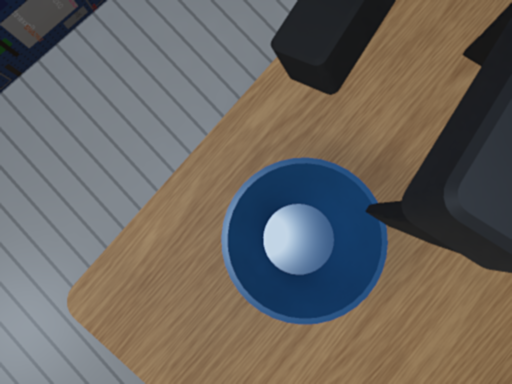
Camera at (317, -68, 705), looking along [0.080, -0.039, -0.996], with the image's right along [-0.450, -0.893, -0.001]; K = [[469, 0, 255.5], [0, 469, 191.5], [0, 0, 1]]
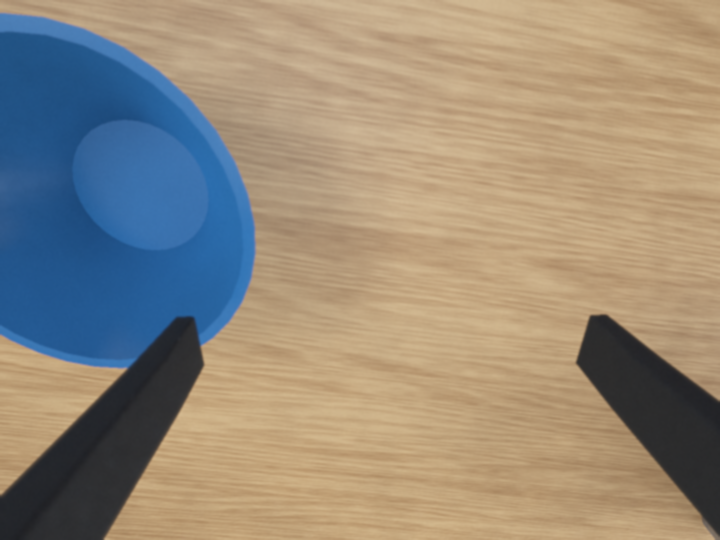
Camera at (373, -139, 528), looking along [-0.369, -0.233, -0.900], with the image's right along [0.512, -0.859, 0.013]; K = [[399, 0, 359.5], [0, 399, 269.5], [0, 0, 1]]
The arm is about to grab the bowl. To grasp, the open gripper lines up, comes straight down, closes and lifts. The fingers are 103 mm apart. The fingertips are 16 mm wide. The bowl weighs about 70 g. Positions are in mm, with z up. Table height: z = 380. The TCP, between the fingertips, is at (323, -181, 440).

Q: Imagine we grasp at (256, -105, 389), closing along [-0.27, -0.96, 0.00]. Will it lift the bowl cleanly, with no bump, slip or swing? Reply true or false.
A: false
